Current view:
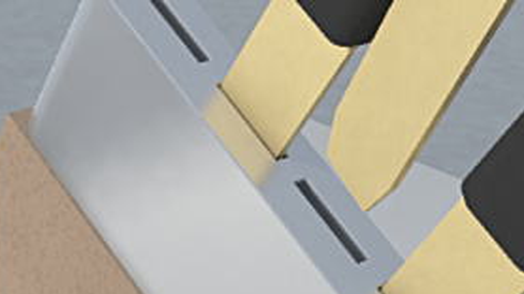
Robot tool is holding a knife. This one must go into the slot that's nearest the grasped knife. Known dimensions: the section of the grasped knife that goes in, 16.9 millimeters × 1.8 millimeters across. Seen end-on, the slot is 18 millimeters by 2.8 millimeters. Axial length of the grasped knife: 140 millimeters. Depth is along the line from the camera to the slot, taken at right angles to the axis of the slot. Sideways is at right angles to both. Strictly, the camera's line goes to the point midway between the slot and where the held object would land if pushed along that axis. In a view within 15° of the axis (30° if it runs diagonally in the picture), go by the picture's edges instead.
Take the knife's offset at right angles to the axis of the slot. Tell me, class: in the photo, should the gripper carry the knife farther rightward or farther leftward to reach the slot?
It should carry it farther rightward.
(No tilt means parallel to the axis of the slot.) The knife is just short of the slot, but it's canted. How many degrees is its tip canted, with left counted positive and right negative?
-6°
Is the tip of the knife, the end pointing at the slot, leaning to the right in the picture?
Yes
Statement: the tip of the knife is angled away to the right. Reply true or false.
true
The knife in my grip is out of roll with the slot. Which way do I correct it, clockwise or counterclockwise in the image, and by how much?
Counterclockwise, by 10°.
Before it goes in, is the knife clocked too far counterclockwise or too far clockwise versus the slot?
clockwise
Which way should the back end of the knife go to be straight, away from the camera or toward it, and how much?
Away from the camera, 6 degrees.
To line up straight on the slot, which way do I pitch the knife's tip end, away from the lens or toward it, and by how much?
Toward the lens, 6°
